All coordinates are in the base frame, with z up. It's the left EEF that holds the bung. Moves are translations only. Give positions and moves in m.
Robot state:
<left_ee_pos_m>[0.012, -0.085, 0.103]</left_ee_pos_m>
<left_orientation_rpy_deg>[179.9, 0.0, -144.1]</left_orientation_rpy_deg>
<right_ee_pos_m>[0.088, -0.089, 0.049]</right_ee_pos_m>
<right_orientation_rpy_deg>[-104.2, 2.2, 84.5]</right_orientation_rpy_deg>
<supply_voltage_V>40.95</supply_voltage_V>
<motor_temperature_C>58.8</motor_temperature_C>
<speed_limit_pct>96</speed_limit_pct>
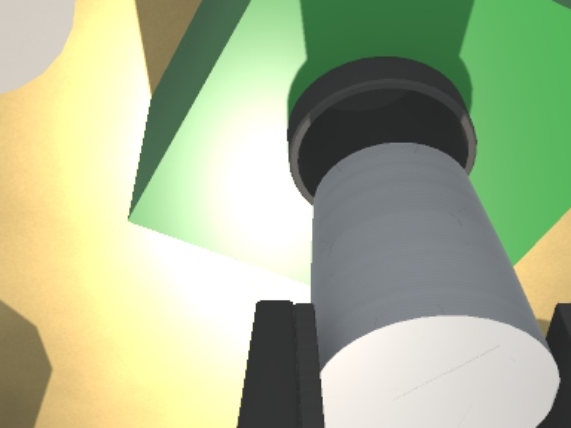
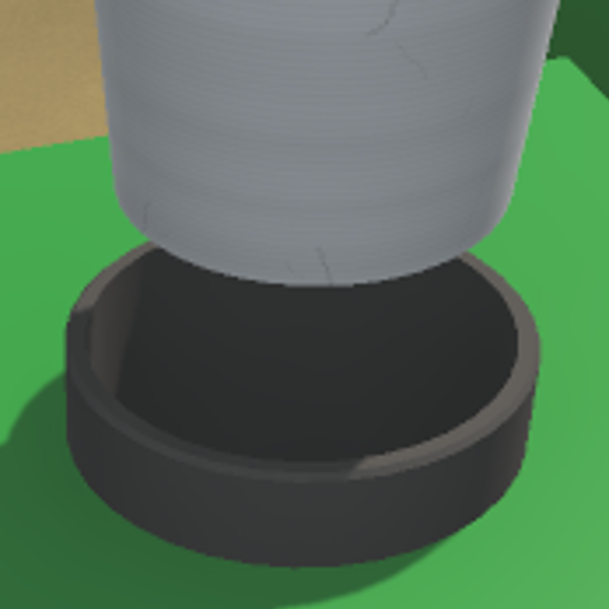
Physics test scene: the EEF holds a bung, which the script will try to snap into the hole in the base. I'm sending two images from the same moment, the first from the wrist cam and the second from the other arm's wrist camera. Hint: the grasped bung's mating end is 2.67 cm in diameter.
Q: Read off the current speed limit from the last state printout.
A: 96%
